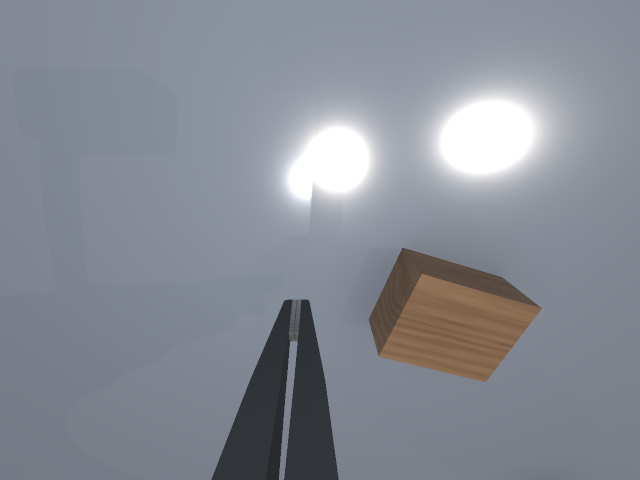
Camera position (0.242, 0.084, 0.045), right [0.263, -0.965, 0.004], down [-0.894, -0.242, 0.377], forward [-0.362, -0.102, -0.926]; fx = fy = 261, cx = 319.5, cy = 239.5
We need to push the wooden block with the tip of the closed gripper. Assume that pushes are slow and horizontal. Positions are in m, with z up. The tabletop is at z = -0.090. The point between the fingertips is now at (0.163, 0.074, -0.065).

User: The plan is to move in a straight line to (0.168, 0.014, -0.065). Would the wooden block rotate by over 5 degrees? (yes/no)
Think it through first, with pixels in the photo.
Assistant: The push goes from (297, 302) to (411, 320).
In the photo, it goes mostly right.
The center of mass is at (443, 314). Projected to the push's height, it's at (452, 326).
The push's line passes through the center of mass.
Pushing right, through the center of mass, slides it with almost no turn.
Answer: no

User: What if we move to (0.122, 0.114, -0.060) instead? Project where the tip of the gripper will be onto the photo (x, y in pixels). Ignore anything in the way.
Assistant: (203, 356)

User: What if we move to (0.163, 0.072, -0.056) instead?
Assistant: (299, 315)

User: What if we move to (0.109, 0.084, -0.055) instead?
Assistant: (254, 389)

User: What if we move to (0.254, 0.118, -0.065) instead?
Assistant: (235, 72)

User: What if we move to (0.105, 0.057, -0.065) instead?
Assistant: (302, 389)

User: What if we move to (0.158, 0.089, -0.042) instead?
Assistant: (254, 336)
